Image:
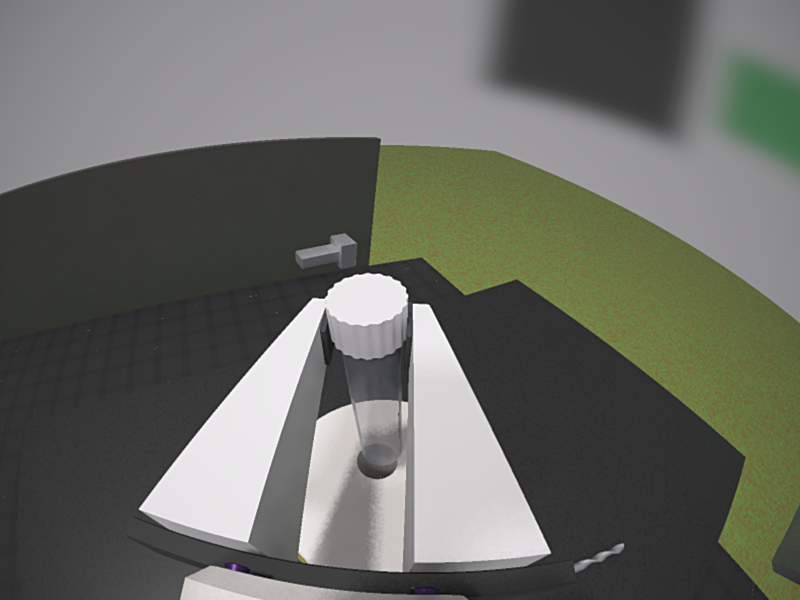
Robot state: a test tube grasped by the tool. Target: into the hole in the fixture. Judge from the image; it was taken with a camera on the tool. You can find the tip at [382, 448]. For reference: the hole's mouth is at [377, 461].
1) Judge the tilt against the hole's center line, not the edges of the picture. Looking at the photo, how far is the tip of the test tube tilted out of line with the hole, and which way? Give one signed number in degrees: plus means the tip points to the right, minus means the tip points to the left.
4°
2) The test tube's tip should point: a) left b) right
a
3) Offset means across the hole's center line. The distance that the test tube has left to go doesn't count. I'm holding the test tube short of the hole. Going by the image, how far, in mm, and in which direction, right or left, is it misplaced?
2 mm, right
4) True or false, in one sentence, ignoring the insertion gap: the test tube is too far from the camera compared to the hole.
True, it is too far from the camera.
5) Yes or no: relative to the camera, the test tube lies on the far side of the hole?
Yes
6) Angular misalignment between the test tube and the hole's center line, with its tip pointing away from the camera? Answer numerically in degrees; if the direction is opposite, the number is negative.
0
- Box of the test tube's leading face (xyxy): [363, 433, 400, 464]
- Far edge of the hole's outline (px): [377, 443]
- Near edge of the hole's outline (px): [377, 479]
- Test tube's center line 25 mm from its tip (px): [379, 424]
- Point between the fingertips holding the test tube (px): [370, 317]
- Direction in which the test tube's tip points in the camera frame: [0.01, 0.78, 0.63]
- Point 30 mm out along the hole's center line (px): [377, 434]
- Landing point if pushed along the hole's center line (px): [381, 454]
